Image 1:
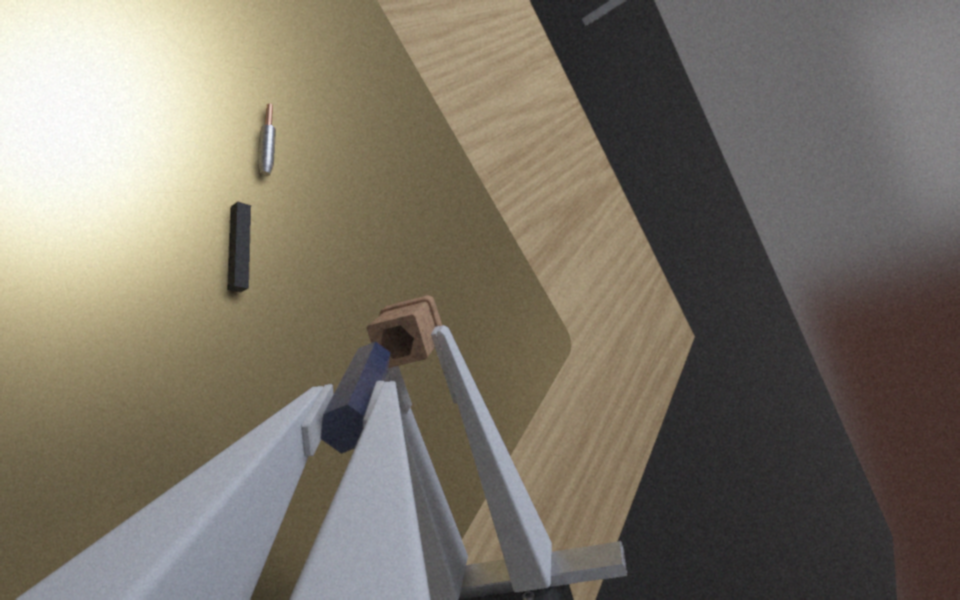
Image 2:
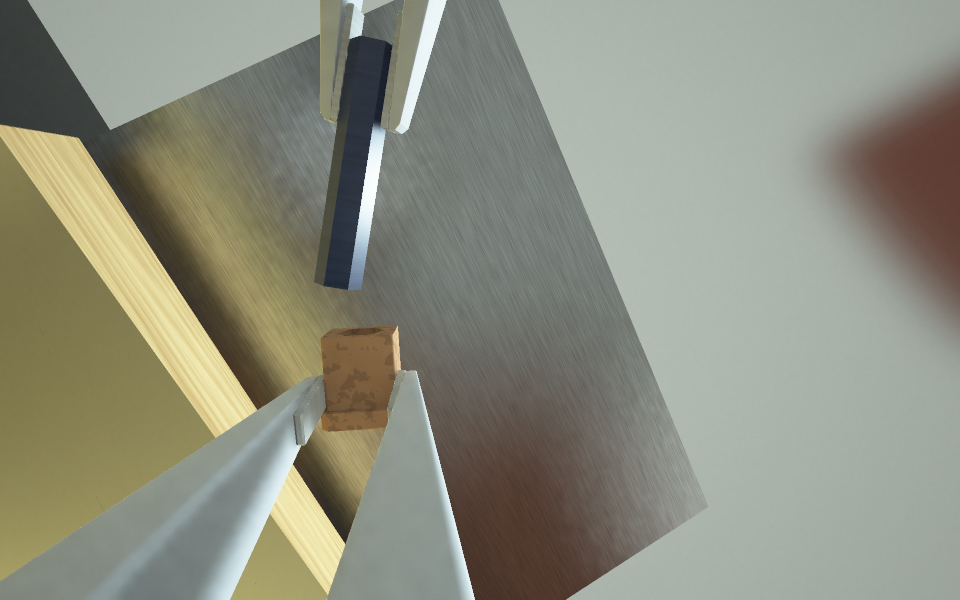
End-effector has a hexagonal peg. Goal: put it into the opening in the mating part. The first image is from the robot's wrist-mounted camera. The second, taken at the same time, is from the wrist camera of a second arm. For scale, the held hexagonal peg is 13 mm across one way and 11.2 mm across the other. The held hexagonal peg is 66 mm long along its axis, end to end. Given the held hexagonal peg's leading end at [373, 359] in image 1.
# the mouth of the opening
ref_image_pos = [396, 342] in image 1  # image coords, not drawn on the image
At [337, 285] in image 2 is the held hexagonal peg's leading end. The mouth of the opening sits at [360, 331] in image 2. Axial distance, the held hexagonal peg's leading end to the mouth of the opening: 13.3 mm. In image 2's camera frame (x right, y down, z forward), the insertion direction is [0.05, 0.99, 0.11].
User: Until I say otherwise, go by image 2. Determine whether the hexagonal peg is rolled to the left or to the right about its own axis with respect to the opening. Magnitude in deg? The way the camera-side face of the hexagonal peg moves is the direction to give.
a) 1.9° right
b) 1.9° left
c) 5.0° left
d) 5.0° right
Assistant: d

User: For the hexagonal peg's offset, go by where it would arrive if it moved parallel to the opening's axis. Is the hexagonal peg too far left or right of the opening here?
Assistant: left

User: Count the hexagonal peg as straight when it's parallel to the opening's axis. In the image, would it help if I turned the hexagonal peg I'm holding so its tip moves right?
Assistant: Yes
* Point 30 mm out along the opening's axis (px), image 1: [370, 369]
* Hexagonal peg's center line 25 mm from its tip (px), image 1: [364, 380]
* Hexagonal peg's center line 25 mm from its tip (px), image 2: [351, 196]
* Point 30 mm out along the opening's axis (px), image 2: [352, 224]
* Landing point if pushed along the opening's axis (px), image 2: [341, 333]
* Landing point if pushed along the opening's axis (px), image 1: [384, 347]
